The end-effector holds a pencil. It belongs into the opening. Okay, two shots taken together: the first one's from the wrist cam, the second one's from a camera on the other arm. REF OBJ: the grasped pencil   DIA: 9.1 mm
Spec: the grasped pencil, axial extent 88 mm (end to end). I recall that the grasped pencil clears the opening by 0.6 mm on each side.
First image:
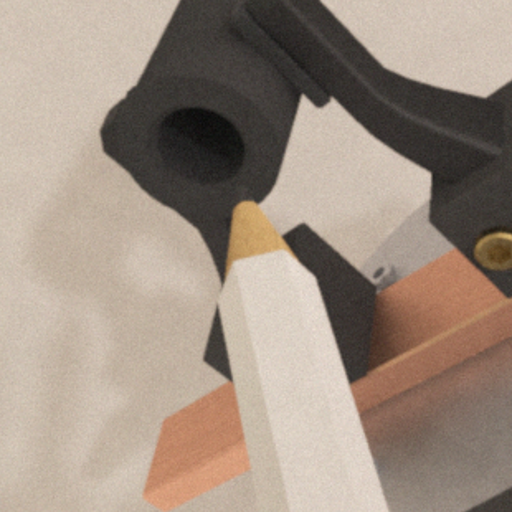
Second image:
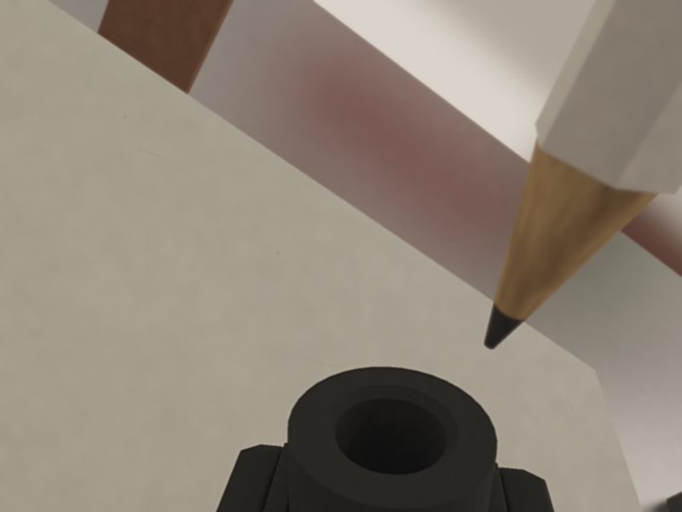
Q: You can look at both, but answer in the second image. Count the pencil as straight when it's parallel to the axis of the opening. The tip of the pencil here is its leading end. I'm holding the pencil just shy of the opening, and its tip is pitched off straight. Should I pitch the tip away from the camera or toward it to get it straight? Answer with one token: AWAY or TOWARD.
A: TOWARD

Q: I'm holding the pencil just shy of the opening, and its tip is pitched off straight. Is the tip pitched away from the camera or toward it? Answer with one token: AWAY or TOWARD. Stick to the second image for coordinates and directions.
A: AWAY

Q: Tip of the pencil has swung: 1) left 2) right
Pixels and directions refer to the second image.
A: 1

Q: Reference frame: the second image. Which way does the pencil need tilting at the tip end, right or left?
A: Right

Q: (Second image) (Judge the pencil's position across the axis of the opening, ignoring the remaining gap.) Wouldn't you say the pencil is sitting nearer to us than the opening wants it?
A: Yes

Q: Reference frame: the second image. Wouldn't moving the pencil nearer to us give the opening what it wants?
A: No
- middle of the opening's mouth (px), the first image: (198, 151)
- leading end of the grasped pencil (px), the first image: (241, 190)
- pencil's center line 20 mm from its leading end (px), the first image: (273, 315)
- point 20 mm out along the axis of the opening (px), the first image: (153, 265)
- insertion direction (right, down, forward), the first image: [0.14, -0.69, 0.71]
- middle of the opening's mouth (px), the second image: (390, 424)
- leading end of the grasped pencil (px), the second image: (489, 345)
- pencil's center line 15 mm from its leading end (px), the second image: (589, 174)
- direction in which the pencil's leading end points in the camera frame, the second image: [-0.25, 0.79, 0.56]
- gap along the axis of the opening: 10.5 mm
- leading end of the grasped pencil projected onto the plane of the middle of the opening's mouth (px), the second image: (474, 453)
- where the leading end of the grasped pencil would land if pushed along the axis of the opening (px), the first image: (259, 133)
